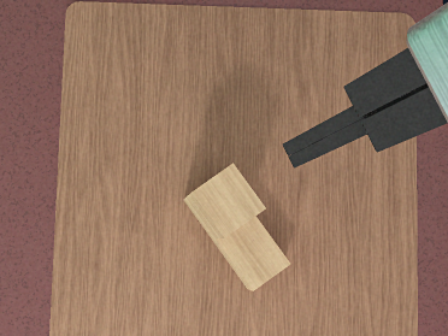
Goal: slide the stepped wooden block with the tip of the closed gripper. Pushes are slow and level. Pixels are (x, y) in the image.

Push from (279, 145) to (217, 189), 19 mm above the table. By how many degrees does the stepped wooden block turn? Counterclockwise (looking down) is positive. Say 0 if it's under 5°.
22
